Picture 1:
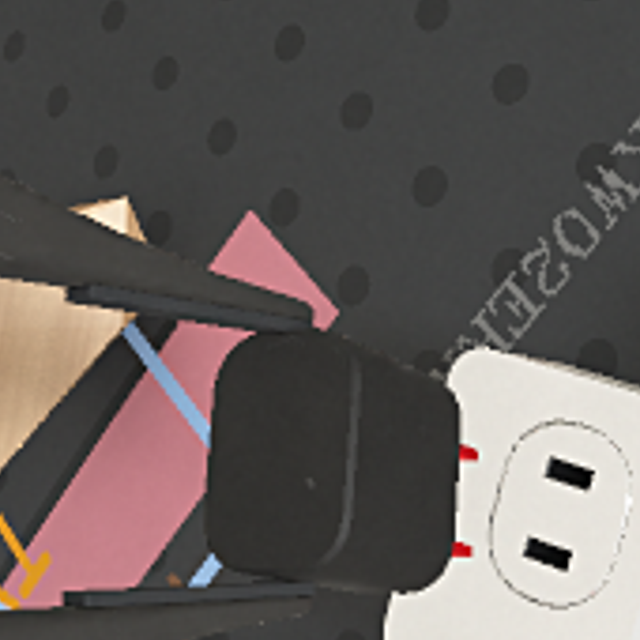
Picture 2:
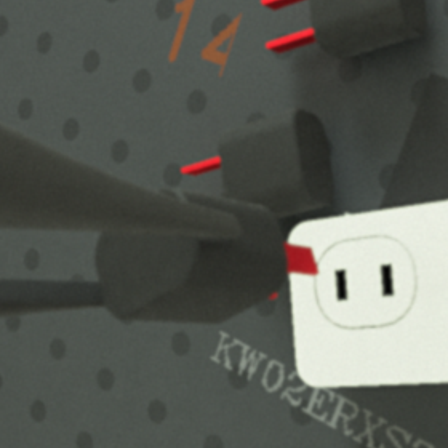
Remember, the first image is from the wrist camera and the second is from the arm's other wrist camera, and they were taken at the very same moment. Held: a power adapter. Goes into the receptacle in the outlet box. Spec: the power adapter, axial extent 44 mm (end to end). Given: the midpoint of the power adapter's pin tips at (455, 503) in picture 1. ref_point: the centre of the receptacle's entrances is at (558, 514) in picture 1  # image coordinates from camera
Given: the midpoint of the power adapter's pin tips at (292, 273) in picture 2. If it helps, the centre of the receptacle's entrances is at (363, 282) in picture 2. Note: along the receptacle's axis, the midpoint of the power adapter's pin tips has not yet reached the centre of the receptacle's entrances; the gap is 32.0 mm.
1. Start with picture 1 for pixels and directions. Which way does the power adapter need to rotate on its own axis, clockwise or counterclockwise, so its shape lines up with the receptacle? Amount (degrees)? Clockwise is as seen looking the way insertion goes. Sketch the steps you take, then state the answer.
Across its leading end, its midline runs from (452, 557) to (458, 451)
Matched to the receptacle, that would run from (438, 554) to (472, 453)
So it's rolled about 17° counterclockwise
Answer: Clockwise, 17°

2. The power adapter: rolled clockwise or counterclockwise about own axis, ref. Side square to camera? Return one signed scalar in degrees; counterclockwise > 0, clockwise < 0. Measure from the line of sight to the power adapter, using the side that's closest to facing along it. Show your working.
Across its leading end, its midline runs from (452, 557) to (458, 451)
Square to the camera, that would run from (440, 555) to (471, 452)
So it's rolled about 15° counterclockwise
Answer: 15

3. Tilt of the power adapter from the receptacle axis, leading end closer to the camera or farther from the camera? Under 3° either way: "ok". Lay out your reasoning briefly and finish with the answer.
If it were straight, the power adapter would be seen about 33° from end-on
It's seen about 27° from end-on
Its tail end leans 33 - 27 = 6° closer to the camera, so its leading end points farther from the camera
Answer: Farther

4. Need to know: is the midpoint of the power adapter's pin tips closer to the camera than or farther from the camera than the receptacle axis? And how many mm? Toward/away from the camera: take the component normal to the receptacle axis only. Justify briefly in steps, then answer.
Picture 1: leading end at (455, 503), receptacle at (558, 514)
Picture 2: leading end at (292, 273), receptacle at (363, 282)
Let g be the gap along the axis, d the offset away from picture 1's camera, and s the offset downward in picture 1
s ≈ -1.2 mm
In picture 1 it looks 13.6 mm out along the axis: 0.48 g + 0.88 d = 13.6
In picture 2 it looks 15.6 mm out along the axis: 0.44 g - 0.36 d - 0.82 s = 15.6
Solving: g = 31.7 mm, d = -1.8 mm
Answer: Closer, 1.8 mm

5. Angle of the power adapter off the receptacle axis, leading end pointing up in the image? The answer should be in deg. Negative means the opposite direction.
-7

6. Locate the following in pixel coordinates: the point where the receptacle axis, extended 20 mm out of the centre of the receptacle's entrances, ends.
(489, 513)

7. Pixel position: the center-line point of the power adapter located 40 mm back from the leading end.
(294, 455)

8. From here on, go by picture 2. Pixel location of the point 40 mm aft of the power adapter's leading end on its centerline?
(156, 256)

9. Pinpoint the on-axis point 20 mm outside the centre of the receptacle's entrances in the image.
(325, 281)

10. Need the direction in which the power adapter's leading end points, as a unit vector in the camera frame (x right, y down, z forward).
[0.63, 0.05, 0.77]

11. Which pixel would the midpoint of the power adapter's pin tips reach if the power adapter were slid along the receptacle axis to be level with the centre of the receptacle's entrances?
(357, 277)

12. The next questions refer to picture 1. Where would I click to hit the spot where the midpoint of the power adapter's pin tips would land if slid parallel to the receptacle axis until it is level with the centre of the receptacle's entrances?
(569, 506)
